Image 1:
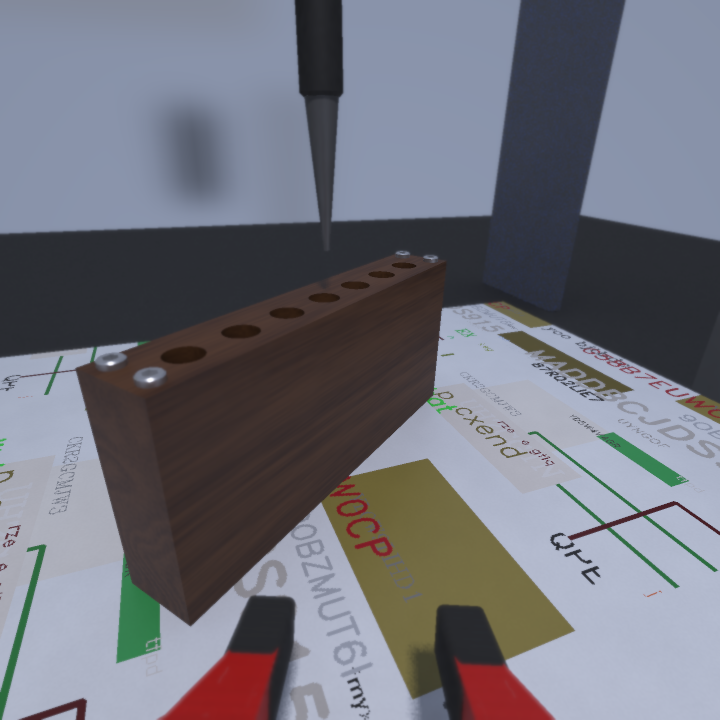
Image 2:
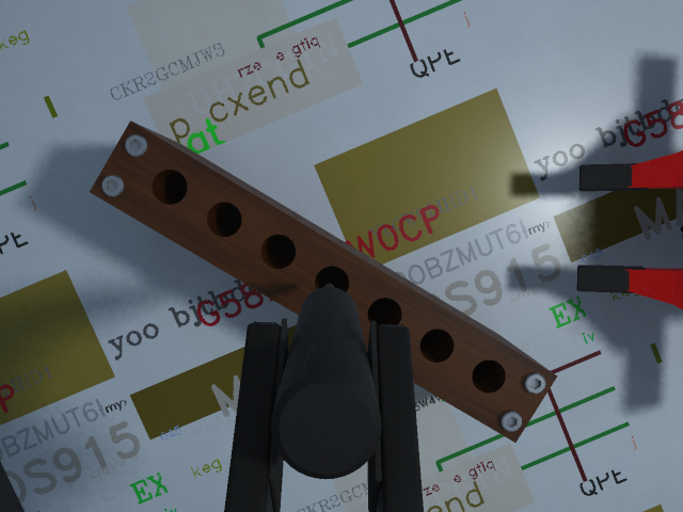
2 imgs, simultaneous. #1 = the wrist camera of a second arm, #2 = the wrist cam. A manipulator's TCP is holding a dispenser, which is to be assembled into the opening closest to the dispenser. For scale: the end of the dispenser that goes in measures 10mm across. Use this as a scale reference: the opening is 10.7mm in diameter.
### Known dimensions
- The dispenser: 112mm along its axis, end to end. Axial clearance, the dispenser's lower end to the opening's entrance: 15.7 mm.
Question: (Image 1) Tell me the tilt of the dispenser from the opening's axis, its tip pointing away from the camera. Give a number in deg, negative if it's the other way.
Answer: -1

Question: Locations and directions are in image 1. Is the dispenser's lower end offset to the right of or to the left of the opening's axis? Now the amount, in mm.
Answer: 0.9 mm right

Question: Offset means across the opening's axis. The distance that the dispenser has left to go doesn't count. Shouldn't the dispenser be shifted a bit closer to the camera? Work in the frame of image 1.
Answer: Yes

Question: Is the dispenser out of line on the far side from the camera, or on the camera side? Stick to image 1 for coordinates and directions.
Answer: On the far side from the camera, 0.8 mm.

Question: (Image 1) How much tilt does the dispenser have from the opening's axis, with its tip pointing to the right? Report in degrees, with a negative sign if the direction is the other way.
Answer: +1

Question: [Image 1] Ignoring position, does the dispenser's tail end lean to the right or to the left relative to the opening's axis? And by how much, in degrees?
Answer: 1° left
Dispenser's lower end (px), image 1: (326, 250)
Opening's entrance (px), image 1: (324, 297)
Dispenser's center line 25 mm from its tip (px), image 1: (323, 166)
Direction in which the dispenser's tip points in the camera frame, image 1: [0.00, 0.91, 0.42]
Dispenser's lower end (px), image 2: (329, 286)
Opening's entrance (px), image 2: (331, 283)
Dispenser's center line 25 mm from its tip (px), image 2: (329, 301)
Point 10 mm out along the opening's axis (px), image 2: (332, 287)
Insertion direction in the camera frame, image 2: [-0.03, -0.07, 1.00]
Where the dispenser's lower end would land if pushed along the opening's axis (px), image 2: (329, 280)
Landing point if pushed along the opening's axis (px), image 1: (327, 297)

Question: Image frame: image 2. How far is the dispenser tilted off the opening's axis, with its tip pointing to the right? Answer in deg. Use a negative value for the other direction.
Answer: +1
